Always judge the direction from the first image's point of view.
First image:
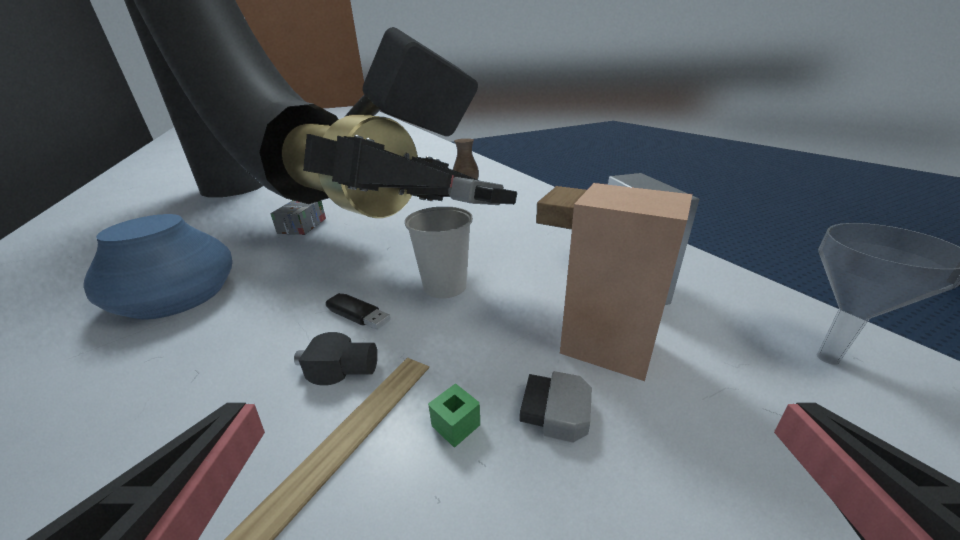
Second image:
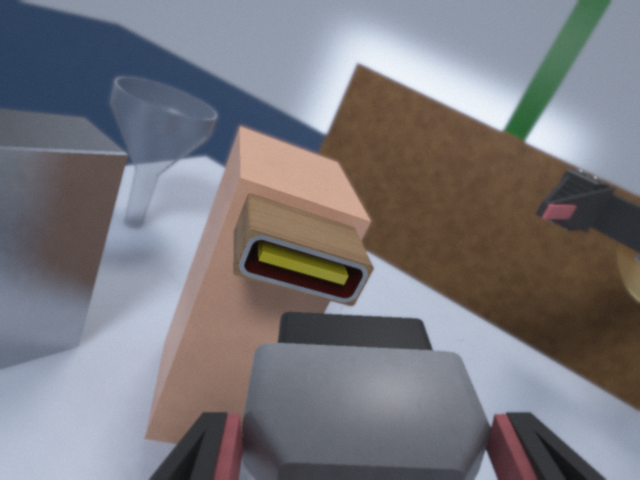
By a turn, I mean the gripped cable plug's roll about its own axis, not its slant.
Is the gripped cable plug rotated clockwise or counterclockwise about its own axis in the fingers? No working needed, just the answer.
counterclockwise
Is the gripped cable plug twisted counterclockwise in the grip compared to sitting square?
yes
